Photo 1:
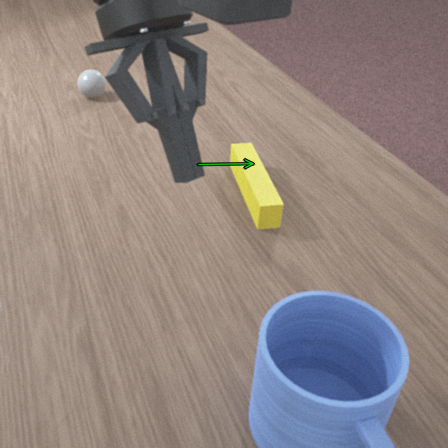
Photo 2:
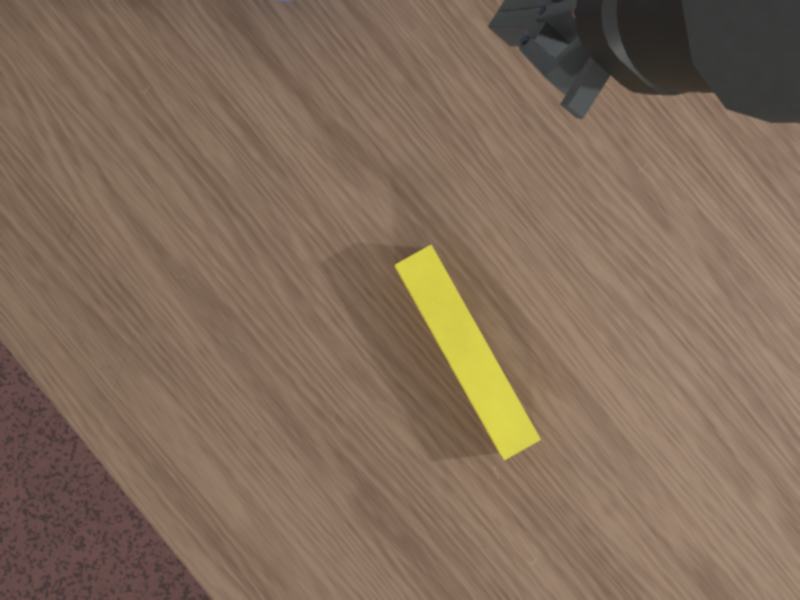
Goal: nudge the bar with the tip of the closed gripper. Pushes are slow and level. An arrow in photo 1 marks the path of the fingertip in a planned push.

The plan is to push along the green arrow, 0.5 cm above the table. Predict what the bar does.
It slides, and turns clockwise by about 25° (seen from above).

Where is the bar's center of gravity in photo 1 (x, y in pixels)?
(254, 182)
